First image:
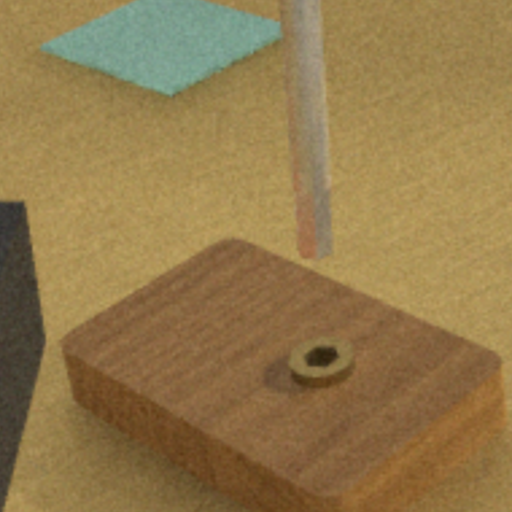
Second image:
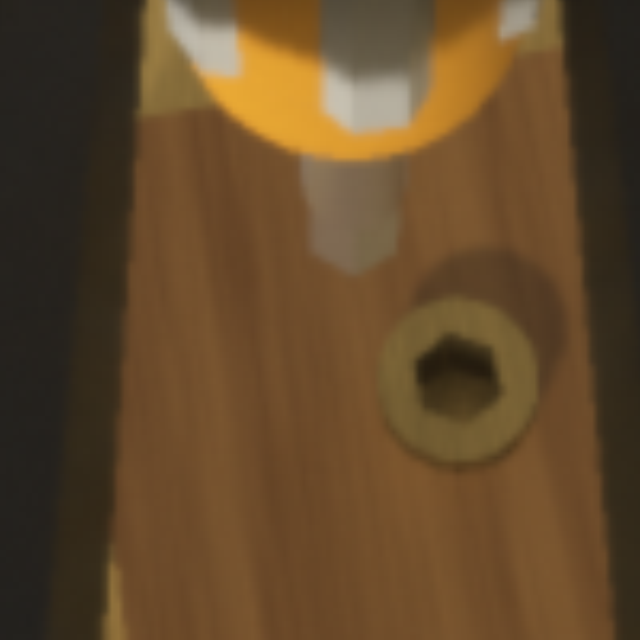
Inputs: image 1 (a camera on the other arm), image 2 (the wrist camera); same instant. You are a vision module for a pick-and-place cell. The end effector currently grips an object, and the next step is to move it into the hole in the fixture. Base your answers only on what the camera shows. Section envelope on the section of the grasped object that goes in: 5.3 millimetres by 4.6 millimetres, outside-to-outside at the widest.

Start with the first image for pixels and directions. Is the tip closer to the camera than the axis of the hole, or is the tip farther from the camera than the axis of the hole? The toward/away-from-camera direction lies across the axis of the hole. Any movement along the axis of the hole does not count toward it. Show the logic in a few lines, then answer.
The first image: tip at (315, 252), hole at (321, 356)
The second image: tip at (354, 227), hole at (458, 378)
Let g be the gap along the axis, d the offset away from the first image's camera, and s the offset to the right in the first image
s ≈ 1.5 mm
In the first image it looks 13.6 mm out along the axis: 0.81 g + 0.58 d = 13.6
In the second image it looks -5.7 mm across the axis (right is positive): 0.89 d - 0.46 s = -5.7
Solving: g = 20.8 mm, d = -5.6 mm
So: Closer

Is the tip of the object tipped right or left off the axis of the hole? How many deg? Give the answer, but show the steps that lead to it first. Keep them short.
Tip at (315, 252)
30 mm back along its center line: (302, 42)
If it were straight, that would be at (284, 50)
The difference has a component of 19.3 px right
At about 7.9 px/mm, that's 19.3 / 7.9 = 2.4 mm
Its tail end leans asin(2.4 / 30) = 5° that way, so its tip points left
So: Left, 5 deg

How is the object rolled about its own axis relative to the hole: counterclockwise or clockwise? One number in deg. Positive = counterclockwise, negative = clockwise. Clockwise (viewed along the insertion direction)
-9

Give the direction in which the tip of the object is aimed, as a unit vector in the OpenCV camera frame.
[0.05, 0.94, 0.34]

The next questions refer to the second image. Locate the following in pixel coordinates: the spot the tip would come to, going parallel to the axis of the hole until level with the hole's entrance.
(360, 352)

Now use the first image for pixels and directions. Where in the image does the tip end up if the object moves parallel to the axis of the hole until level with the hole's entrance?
(335, 378)

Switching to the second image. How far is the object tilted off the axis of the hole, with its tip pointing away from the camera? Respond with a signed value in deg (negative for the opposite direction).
6

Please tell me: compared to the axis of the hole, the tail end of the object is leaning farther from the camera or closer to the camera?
Closer
